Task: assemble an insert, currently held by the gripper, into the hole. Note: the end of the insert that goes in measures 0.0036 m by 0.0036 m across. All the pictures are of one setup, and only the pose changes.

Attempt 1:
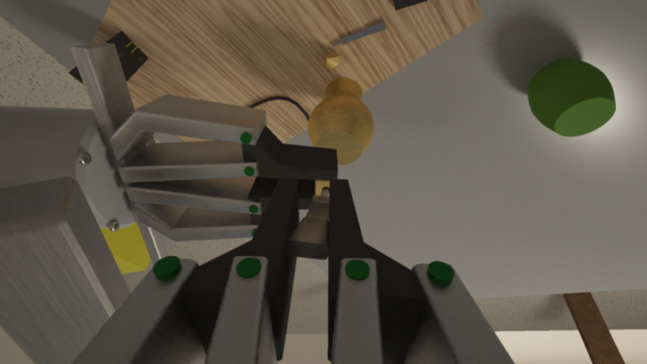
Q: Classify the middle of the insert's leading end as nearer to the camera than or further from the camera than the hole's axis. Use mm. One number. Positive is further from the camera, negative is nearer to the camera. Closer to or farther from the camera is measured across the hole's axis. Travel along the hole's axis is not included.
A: -1
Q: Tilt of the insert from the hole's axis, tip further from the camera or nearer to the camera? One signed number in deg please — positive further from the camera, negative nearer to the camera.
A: 21
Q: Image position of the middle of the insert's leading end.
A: (325, 193)

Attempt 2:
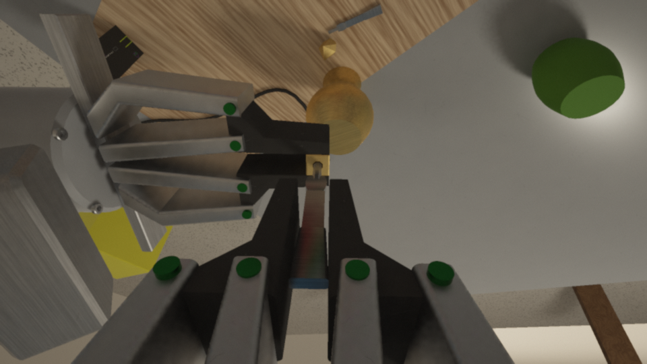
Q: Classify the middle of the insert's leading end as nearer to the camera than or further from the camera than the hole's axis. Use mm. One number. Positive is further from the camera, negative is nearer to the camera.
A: 0
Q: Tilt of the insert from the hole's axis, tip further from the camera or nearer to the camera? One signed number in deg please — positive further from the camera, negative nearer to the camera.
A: 0
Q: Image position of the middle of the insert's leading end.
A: (317, 165)

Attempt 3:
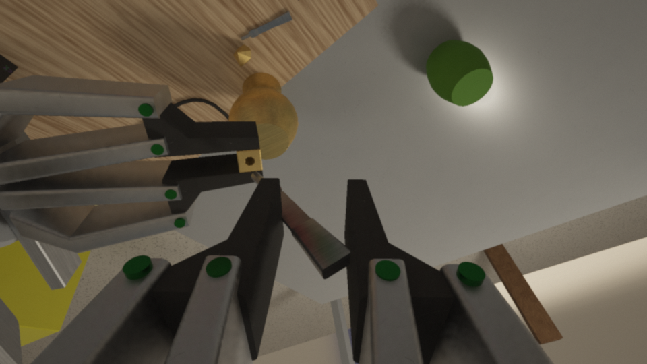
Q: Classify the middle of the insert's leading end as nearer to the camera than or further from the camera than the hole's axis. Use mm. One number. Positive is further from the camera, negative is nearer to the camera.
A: 3
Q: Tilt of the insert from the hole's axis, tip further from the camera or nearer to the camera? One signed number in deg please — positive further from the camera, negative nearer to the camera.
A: 3
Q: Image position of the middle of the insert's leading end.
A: (255, 175)
